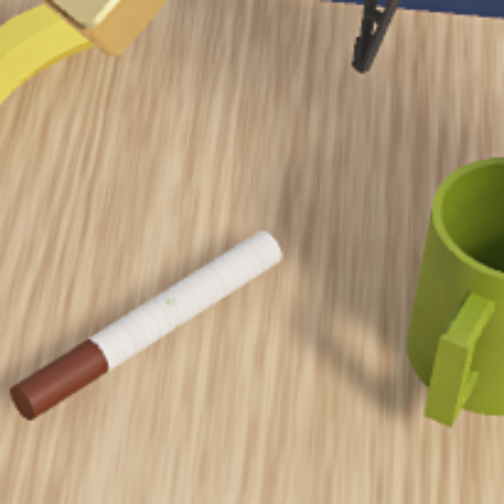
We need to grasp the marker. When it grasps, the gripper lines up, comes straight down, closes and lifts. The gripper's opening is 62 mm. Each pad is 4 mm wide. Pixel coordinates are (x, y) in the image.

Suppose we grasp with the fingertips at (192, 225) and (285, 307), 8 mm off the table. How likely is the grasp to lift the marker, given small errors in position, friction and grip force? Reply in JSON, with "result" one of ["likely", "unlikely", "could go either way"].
{"result": "likely"}
